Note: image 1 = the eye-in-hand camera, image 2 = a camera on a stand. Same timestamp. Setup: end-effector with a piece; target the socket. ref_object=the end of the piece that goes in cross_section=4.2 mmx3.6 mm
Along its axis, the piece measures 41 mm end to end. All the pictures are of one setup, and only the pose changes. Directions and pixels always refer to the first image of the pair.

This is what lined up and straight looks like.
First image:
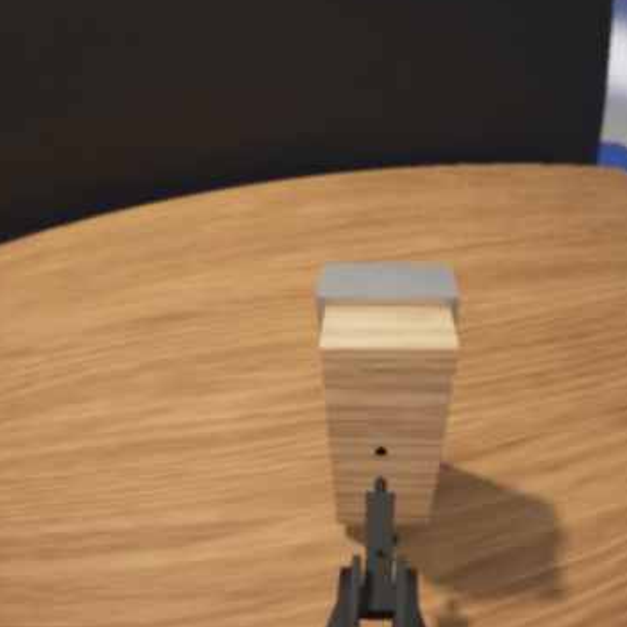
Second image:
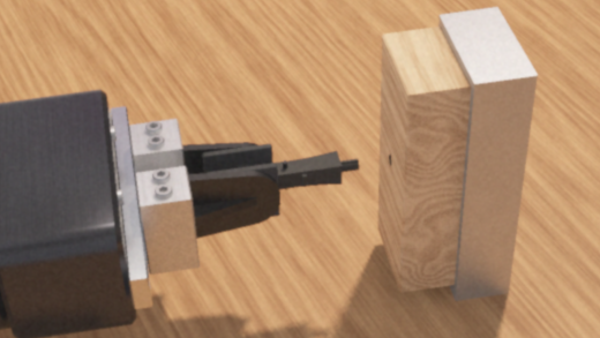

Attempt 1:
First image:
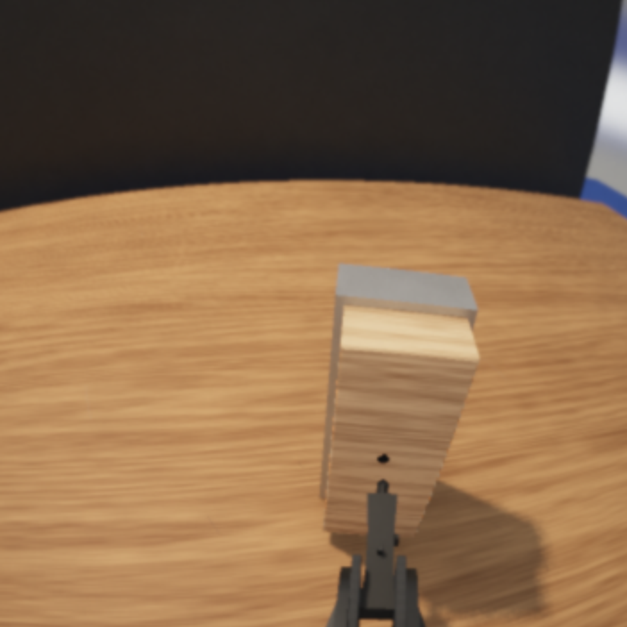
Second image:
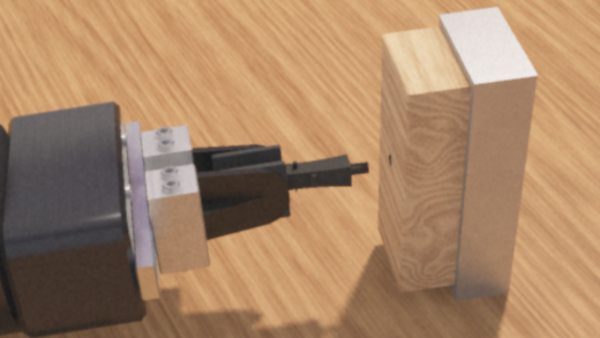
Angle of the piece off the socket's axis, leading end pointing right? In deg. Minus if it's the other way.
2
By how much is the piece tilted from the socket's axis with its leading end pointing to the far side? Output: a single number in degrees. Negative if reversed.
1
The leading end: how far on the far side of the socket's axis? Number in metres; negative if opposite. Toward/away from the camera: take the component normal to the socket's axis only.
0.0021
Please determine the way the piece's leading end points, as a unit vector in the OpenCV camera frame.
[0.10, -0.62, 0.78]

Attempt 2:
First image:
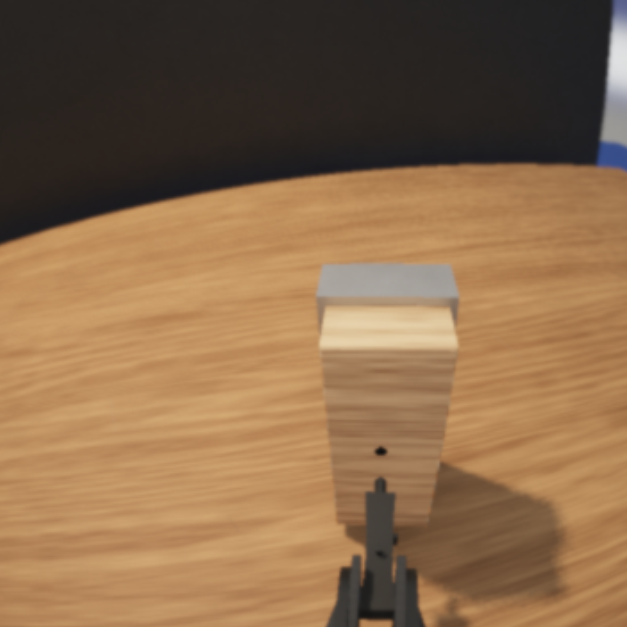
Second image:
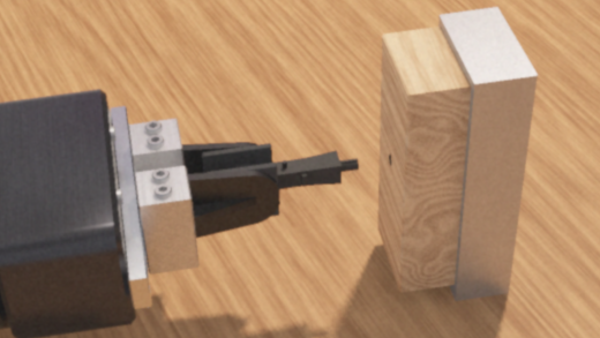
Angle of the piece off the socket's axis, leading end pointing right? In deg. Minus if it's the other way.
0
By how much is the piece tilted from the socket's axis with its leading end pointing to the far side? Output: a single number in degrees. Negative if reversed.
0
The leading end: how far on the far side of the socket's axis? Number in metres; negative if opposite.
-0.0002
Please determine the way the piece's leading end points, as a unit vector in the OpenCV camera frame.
[0.08, -0.66, 0.75]
